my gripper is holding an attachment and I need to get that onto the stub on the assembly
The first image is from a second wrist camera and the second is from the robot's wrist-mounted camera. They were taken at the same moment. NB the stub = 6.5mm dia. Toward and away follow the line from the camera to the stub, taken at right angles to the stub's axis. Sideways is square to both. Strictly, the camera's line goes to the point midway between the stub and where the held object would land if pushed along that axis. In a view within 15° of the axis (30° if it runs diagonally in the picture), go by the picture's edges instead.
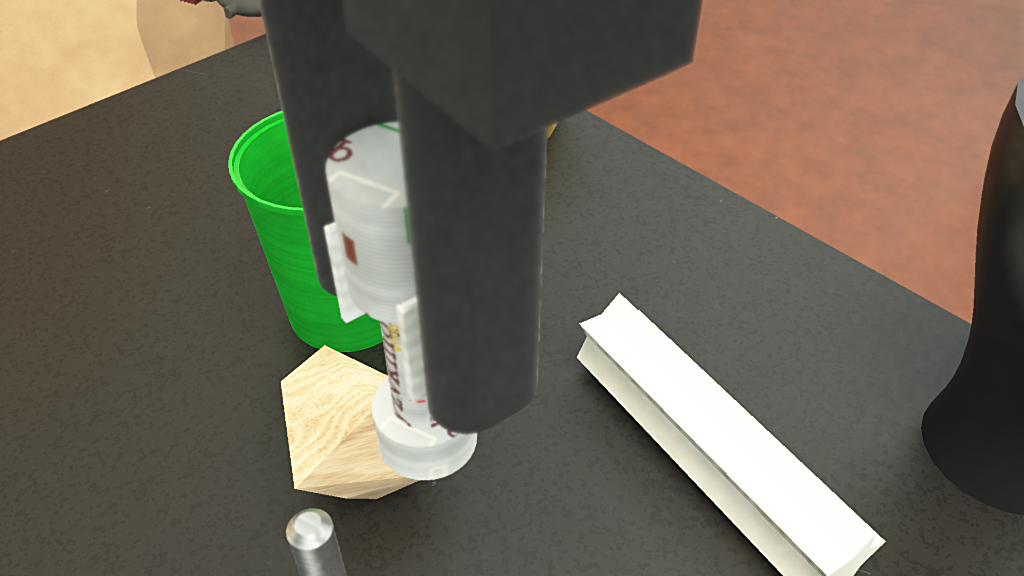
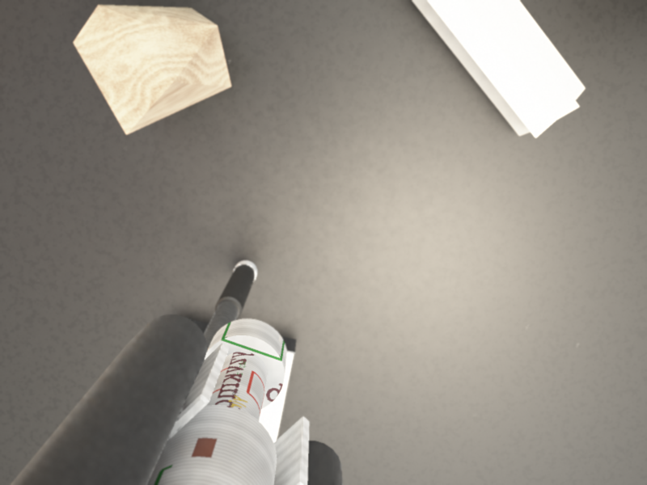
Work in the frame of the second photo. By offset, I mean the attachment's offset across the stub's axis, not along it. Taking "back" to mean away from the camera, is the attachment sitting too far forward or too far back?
too far forward
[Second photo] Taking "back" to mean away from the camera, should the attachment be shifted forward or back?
back
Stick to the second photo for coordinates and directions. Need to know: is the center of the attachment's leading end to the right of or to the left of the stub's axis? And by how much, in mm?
right, 8.0 mm
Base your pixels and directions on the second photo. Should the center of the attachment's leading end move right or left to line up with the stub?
left
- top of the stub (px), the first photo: [307, 523]
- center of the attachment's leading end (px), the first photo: [427, 438]
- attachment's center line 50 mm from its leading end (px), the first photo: [398, 165]
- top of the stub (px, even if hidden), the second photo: [179, 417]
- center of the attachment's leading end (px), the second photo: [248, 354]
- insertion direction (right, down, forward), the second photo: [-0.01, -0.22, 0.98]
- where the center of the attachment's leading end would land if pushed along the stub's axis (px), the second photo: [250, 348]
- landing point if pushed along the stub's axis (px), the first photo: [428, 450]
